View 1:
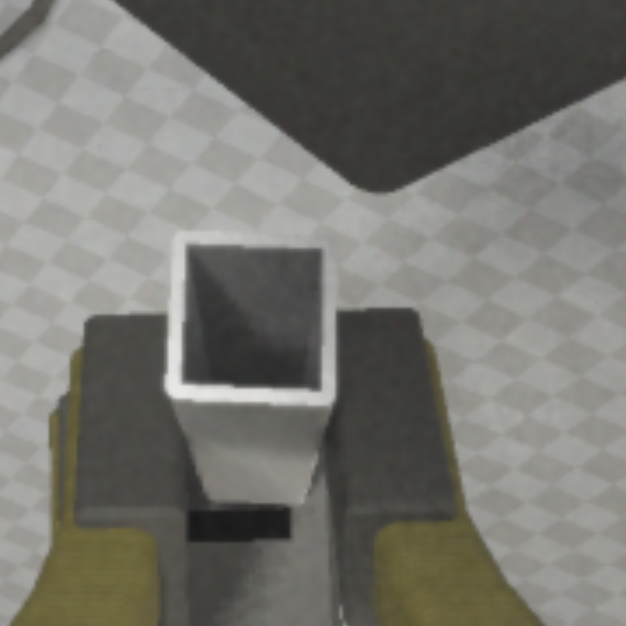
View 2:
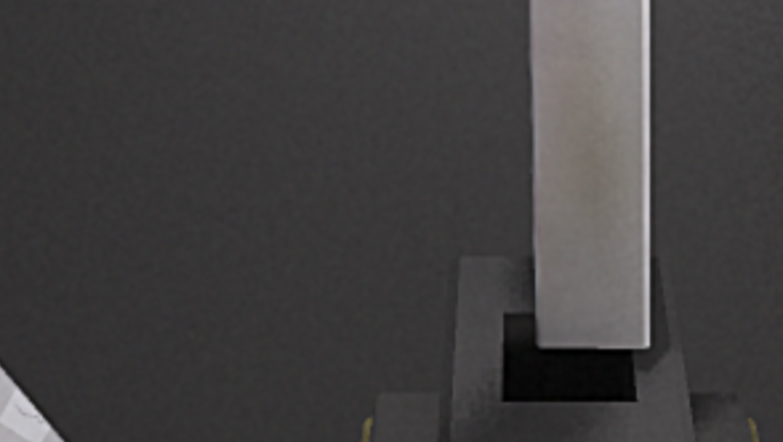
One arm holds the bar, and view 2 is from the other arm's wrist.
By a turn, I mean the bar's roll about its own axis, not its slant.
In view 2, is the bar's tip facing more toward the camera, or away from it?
Away
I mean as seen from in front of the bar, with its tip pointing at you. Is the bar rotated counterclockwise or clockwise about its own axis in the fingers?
Counterclockwise
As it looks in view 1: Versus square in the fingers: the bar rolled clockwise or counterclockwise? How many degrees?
Clockwise, 4°
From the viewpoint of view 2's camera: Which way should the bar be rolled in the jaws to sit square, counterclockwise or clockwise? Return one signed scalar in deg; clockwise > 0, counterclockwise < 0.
-4
